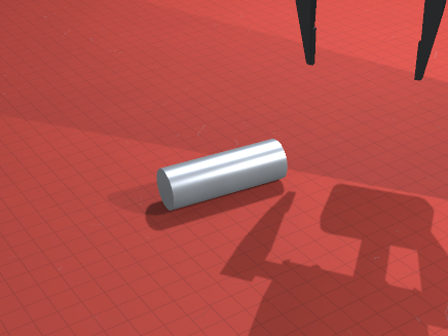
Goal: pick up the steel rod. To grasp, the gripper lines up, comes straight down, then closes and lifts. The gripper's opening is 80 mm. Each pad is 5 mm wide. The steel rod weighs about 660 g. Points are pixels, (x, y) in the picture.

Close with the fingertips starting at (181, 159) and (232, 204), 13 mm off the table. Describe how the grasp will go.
It's held firmly, and lifts cleanly.
